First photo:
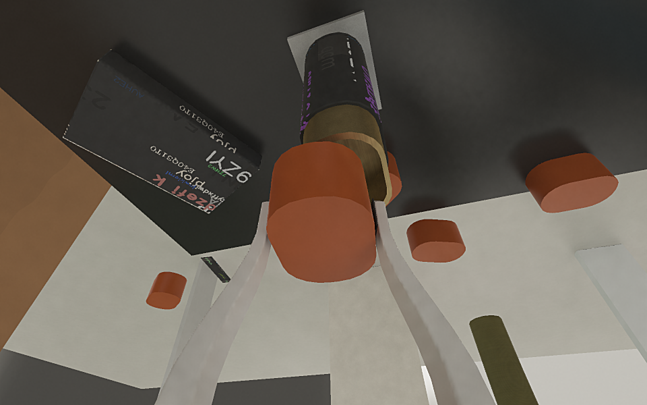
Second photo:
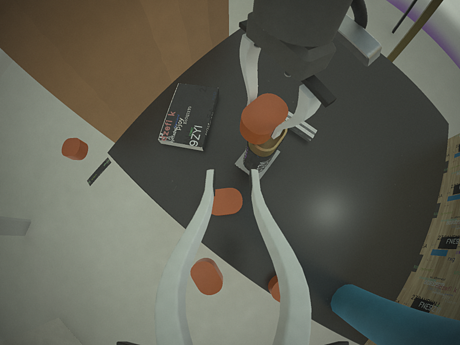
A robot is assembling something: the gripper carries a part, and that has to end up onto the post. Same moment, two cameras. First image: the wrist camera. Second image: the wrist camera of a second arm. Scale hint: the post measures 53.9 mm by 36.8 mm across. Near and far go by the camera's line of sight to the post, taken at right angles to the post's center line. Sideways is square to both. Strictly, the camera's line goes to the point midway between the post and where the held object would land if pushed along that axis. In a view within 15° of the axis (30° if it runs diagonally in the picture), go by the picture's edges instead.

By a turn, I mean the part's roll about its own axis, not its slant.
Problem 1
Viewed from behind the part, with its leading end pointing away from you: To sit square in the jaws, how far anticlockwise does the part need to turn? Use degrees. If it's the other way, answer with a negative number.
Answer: -9
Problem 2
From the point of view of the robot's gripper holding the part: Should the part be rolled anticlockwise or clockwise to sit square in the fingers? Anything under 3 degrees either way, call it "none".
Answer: clockwise
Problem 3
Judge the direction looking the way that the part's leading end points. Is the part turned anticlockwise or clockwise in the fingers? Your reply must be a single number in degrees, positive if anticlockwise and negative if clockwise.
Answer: 9
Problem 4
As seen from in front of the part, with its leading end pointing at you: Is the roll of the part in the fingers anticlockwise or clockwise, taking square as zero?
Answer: clockwise
